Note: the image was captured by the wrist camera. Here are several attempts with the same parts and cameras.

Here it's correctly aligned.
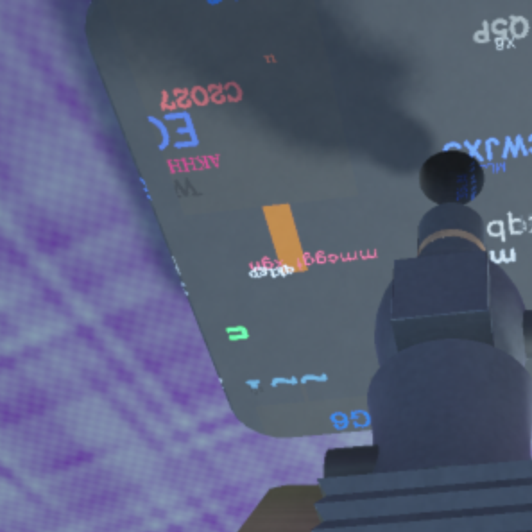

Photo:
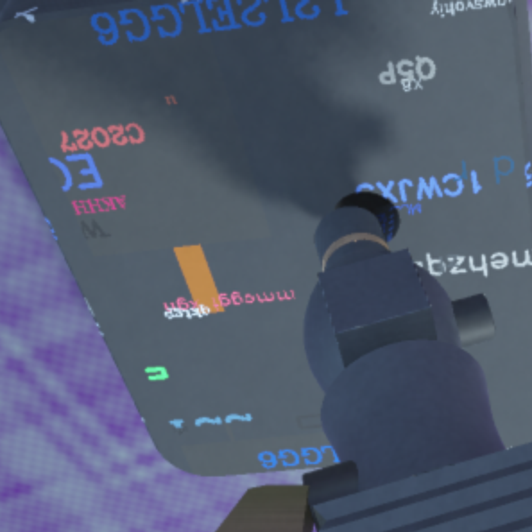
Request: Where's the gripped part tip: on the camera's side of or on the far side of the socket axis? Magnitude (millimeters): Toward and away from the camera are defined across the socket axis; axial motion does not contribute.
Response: Camera's side, 1.4 mm
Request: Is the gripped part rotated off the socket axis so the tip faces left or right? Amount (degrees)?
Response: Left, 15.0°
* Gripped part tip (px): (347, 233)
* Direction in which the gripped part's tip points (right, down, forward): [-0.26, -0.70, 0.66]
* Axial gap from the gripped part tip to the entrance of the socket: 5.0 mm

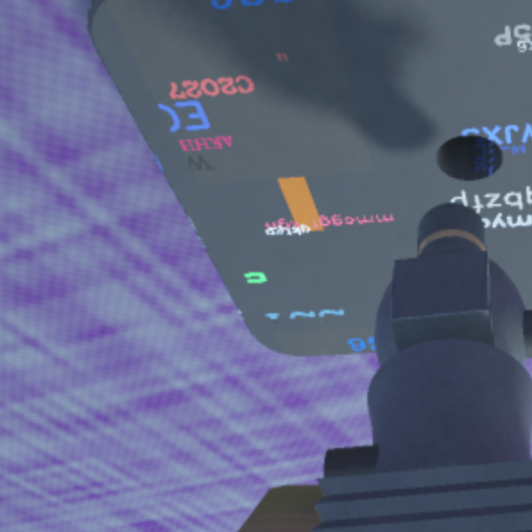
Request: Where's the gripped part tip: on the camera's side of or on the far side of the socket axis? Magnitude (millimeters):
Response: Far side, 0.3 mm
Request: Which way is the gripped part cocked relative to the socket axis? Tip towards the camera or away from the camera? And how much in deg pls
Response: Away, 16.3°
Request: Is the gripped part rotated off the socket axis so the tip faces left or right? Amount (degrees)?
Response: Left, 0.8°
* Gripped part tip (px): (451, 229)
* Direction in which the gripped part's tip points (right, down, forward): [0.00, -0.72, 0.70]
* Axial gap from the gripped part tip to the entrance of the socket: 10.3 mm

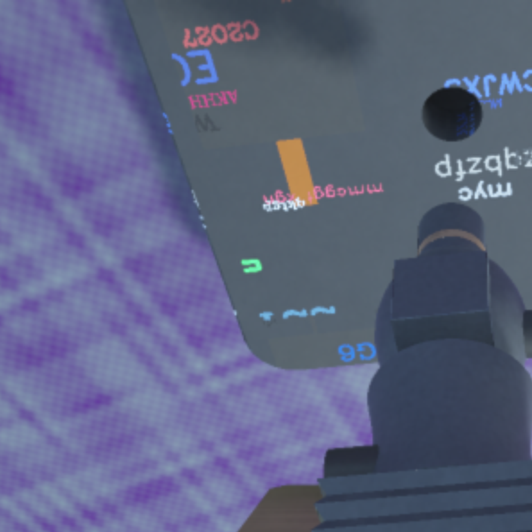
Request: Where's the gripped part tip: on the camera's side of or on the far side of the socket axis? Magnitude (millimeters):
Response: Far side, 0.1 mm
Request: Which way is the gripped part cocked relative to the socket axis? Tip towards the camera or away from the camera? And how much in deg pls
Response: 0.0°
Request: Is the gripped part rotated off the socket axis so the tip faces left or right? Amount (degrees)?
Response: Left, 0.2°
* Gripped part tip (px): (451, 229)
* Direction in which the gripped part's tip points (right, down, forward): [0.00, -0.72, 0.70]
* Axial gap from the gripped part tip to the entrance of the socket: 25.2 mm

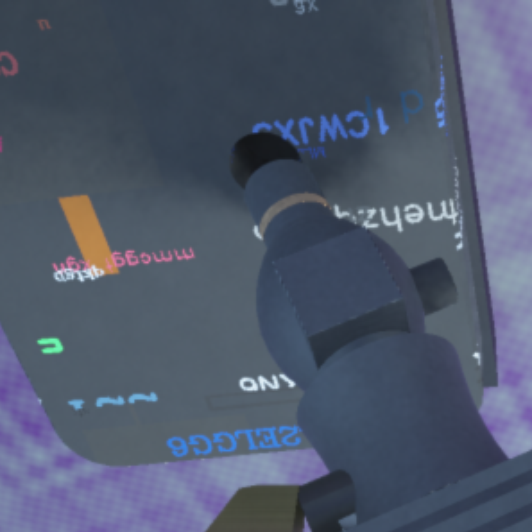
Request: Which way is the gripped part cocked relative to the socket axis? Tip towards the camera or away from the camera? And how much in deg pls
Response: Towards, 8.4°
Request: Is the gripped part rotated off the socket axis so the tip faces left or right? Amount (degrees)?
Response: Left, 28.3°
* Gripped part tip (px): (277, 185)
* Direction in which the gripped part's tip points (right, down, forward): [-0.41, -0.79, 0.46]
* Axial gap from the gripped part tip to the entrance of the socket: 3.7 mm

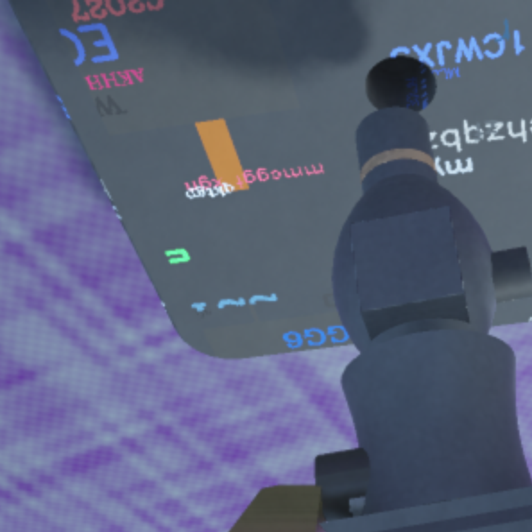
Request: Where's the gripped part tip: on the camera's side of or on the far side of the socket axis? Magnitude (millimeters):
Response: Camera's side, 2.5 mm
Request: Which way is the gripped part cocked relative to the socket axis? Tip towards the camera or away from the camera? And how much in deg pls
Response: Towards, 12.6°
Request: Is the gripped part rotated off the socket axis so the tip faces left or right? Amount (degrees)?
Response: Left, 5.1°
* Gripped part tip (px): (391, 130)
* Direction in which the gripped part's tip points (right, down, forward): [-0.14, -0.91, 0.40]
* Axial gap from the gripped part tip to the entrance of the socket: 10.6 mm

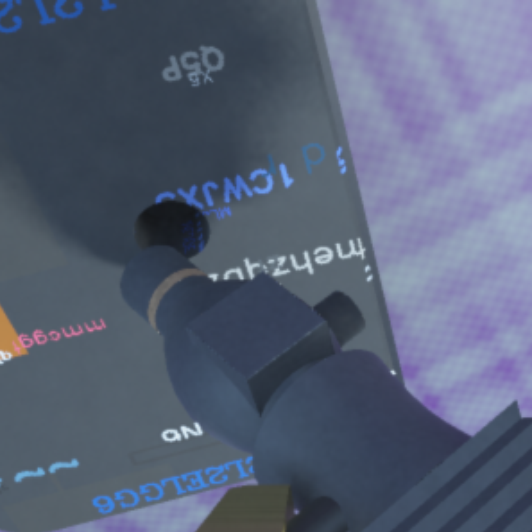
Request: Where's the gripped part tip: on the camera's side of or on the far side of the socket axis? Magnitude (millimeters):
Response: Far side, 2.2 mm
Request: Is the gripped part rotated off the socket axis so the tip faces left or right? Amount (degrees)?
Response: Left, 31.3°
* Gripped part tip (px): (150, 276)
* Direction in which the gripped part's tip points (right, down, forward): [-0.70, -0.55, 0.45]
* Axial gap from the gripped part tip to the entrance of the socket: 4.6 mm
